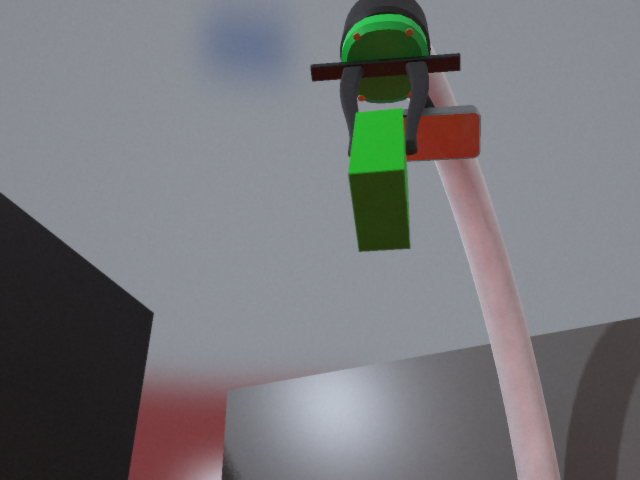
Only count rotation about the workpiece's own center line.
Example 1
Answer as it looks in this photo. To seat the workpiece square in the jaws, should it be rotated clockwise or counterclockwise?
clockwise

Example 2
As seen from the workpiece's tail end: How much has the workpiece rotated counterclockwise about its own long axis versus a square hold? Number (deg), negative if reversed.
-2

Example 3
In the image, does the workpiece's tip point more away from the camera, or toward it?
toward

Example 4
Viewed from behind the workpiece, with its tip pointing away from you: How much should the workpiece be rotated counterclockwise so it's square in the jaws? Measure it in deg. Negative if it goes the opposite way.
2
